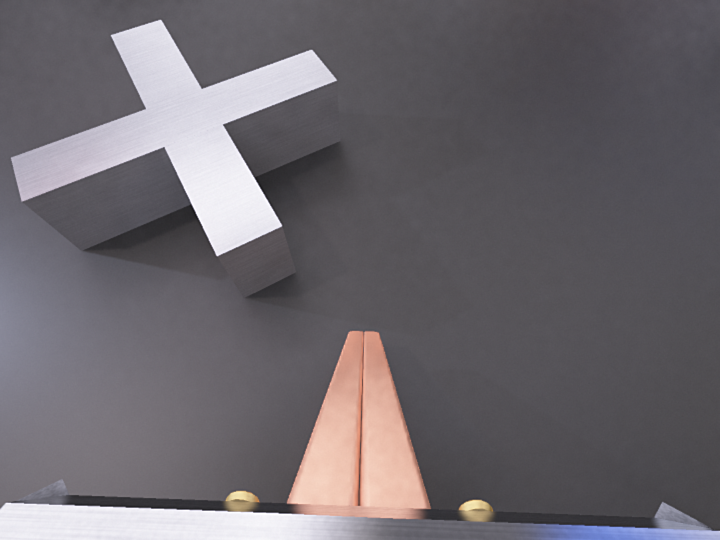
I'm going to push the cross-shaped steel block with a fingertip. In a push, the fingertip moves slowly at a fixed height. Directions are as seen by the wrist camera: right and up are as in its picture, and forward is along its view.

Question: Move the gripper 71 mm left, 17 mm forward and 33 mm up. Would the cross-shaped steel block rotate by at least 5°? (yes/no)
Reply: yes

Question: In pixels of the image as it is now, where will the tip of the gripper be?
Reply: (167, 239)

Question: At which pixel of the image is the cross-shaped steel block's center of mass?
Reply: (199, 148)

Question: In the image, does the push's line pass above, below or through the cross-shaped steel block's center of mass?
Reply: Below it
